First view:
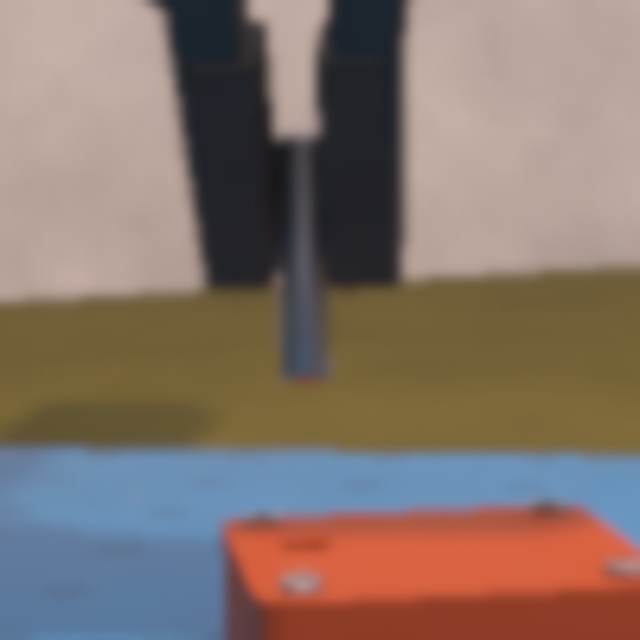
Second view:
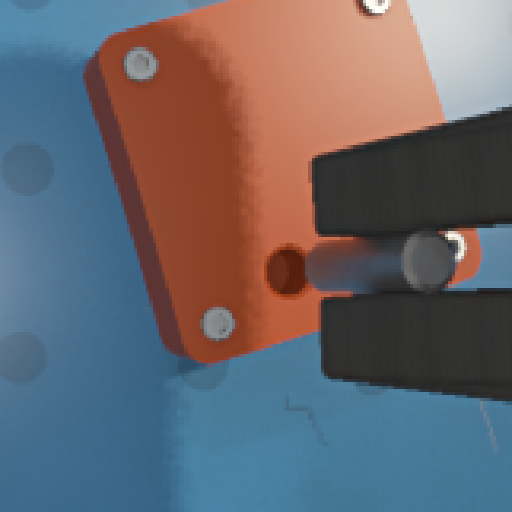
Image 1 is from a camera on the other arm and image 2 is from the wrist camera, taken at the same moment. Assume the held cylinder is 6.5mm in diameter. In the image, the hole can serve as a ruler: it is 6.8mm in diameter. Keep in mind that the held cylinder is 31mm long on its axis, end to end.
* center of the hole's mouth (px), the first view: [304, 543]
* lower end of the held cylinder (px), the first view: [306, 379]
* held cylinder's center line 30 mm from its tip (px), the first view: [301, 144]
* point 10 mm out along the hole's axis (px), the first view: [301, 465]
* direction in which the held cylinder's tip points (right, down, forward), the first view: [0.02, 1.00, 0.04]
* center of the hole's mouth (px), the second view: [289, 272]
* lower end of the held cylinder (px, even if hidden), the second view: [326, 267]
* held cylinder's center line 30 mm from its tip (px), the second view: [426, 261]
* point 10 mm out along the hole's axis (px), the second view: [312, 272]
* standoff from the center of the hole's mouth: 20.6 mm
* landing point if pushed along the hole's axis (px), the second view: [277, 268]
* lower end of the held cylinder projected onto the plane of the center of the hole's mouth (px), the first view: [311, 540]

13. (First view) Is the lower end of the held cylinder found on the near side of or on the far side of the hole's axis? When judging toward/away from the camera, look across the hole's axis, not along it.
far side

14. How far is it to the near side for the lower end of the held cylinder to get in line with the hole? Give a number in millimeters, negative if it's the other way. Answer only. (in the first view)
1.7

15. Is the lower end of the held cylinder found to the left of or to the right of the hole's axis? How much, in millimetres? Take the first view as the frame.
right, 0.9 mm

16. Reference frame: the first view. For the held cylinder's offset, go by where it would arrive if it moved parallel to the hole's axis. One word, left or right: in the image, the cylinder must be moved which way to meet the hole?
left

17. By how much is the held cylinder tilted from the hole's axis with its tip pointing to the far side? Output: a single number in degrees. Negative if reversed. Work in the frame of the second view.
-1

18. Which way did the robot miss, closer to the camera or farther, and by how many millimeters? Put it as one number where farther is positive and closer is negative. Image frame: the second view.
-1.8 mm
